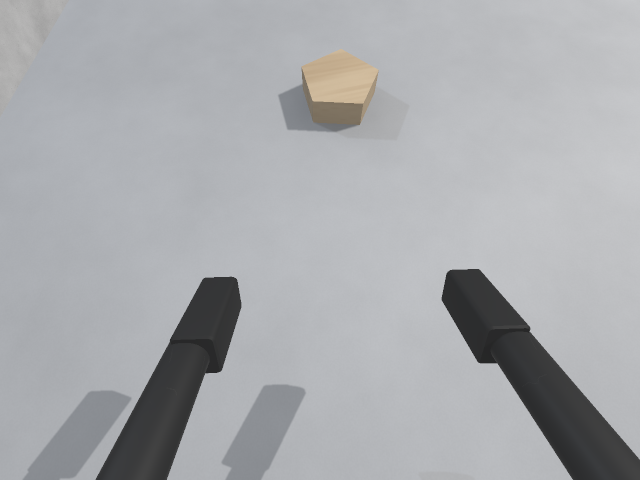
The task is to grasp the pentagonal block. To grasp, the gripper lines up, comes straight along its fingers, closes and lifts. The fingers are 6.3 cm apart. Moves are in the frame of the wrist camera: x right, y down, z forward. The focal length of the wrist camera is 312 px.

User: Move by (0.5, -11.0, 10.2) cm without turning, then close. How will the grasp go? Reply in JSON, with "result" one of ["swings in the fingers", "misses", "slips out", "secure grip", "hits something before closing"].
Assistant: {"result": "secure grip"}

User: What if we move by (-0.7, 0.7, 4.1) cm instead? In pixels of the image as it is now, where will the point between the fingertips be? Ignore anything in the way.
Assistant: (318, 290)

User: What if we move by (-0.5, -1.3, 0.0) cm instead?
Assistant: (326, 247)

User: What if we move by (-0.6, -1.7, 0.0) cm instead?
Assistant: (322, 235)

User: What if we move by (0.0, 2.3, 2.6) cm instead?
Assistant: (337, 337)

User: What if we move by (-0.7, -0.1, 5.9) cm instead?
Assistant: (319, 269)

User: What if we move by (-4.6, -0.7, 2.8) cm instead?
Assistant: (222, 260)

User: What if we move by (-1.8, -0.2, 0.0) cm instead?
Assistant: (283, 281)

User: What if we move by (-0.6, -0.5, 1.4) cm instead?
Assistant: (321, 269)
